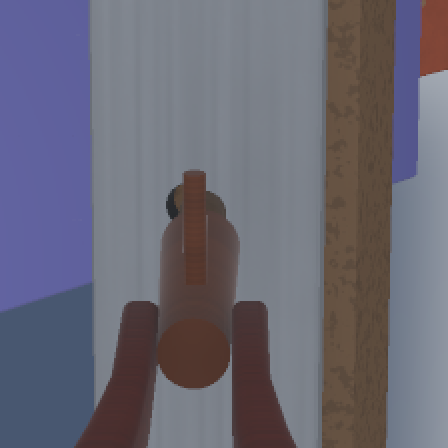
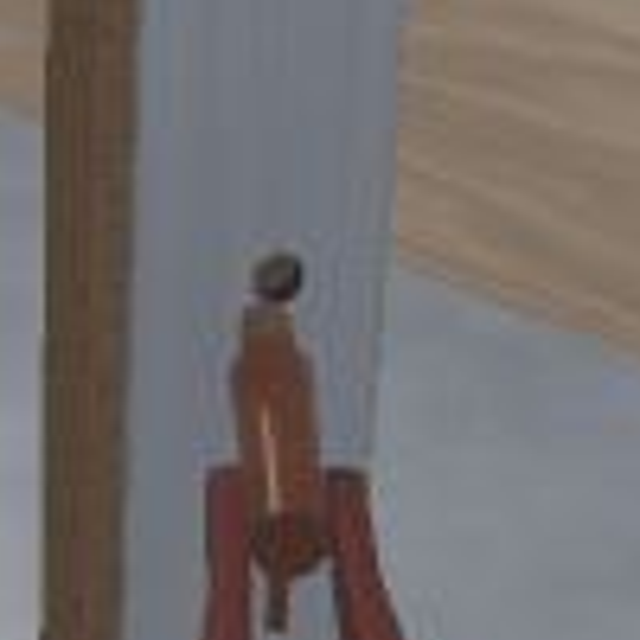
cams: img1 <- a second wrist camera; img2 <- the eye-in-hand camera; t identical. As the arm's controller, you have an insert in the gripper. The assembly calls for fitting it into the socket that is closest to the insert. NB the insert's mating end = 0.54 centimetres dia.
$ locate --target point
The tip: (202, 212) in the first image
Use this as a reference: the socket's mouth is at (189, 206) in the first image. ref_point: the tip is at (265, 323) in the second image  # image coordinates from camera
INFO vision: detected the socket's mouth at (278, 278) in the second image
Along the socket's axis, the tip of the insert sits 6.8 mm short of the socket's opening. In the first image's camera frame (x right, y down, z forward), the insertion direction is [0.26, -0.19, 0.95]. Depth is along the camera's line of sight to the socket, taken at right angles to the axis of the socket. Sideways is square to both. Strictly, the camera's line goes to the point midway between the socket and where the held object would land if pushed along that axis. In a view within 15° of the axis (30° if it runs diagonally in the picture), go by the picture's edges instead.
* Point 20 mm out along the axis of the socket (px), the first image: (138, 263)
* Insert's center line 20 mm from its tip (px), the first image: (198, 272)
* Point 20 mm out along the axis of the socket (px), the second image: (339, 362)
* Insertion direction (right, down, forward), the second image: [-0.26, -0.34, 0.90]
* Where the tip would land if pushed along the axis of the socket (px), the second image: (247, 296)
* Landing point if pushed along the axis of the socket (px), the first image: (217, 194)
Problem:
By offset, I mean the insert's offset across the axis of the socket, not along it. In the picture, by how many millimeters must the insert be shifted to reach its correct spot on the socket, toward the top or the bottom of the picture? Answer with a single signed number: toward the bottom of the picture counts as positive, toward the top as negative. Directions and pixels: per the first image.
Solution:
+1.8 mm
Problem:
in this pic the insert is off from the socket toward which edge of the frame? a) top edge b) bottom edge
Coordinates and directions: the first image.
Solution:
a
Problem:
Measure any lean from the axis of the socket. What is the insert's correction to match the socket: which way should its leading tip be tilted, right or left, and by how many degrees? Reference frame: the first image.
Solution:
Right, 14 degrees
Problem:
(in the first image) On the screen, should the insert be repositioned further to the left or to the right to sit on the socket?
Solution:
It should be repositioned further to the left.
